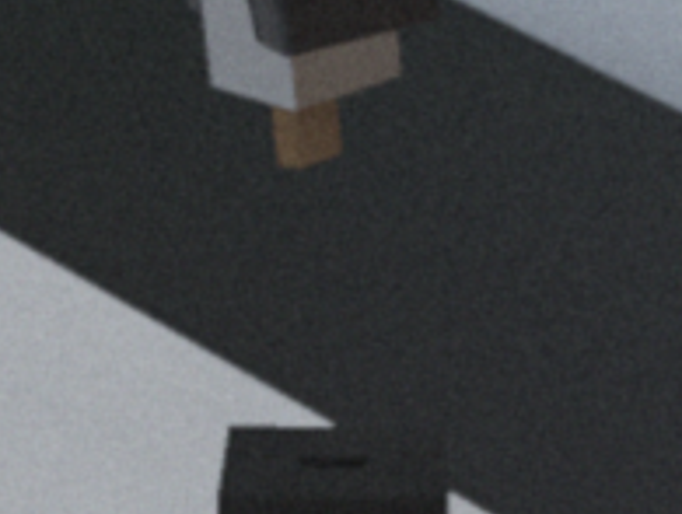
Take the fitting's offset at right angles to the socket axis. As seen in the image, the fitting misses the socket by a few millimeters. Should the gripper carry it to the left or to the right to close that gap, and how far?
To the right, 1.4 mm

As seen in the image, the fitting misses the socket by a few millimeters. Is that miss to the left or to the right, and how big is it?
To the left, 1.4 mm

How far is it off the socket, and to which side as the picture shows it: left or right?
1.4 mm to the left

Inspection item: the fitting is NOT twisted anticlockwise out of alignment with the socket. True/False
False

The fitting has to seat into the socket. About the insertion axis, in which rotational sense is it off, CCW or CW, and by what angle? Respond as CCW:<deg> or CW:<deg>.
CCW:41

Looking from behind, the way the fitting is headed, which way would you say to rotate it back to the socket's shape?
Clockwise.

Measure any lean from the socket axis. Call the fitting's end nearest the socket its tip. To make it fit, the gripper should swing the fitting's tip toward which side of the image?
Left

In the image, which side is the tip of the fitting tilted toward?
Right

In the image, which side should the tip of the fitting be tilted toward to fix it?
Left
